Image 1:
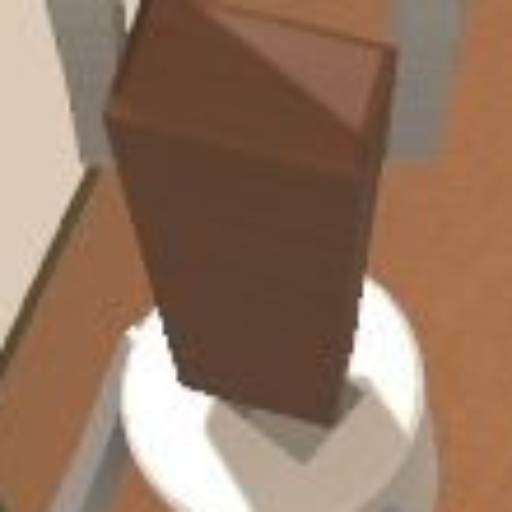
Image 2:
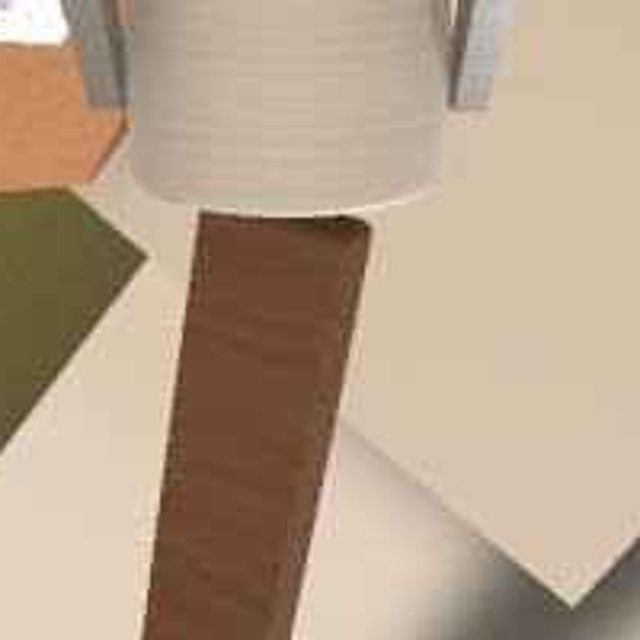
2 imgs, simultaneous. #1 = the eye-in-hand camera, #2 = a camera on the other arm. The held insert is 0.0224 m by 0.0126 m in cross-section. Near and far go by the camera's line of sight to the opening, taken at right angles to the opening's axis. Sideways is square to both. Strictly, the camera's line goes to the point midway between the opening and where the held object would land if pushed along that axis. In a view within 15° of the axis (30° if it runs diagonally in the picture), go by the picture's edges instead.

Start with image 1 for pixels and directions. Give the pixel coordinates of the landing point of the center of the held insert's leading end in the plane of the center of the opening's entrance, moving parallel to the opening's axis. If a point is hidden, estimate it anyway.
[272, 381]
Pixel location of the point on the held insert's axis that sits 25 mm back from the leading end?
[264, 324]
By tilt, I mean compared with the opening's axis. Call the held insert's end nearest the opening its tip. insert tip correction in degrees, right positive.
4
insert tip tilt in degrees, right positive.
-4
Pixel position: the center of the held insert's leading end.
[267, 368]
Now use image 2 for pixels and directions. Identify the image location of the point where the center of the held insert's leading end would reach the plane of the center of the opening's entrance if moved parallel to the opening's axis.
[289, 169]
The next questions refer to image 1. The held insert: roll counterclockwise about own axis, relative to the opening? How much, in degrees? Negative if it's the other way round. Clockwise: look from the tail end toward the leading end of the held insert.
24
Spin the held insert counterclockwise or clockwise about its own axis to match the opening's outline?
Clockwise
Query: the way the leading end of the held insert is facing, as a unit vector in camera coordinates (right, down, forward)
[0.01, 0.22, 0.97]
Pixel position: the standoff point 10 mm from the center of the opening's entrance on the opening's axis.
[263, 359]
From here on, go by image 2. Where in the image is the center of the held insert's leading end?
[289, 209]
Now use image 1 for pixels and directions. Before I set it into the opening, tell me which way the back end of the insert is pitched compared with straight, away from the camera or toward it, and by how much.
Toward the camera by 8°
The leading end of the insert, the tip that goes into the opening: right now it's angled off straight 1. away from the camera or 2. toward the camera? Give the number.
1
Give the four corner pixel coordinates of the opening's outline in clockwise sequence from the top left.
[243, 300], [365, 393], [304, 466], [181, 370]
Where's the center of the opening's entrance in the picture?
[272, 381]
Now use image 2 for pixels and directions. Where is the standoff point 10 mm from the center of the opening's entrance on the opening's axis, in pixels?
[289, 235]
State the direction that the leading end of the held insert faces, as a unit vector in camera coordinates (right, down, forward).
[0.16, -0.93, -0.33]
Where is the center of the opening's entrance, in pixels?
[289, 169]
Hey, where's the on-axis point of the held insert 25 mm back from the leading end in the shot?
[262, 364]
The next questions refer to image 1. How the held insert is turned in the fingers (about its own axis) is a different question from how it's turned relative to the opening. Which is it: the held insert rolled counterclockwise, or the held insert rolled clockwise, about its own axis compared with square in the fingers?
Clockwise
